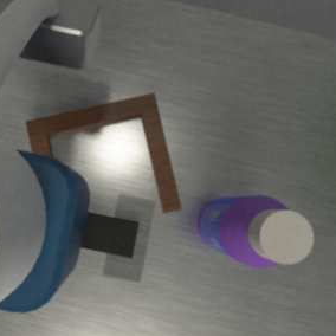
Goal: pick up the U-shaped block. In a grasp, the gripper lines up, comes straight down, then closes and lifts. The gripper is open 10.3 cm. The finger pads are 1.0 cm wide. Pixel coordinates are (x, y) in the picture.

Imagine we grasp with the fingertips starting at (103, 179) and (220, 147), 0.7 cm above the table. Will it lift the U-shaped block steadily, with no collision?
Yes.
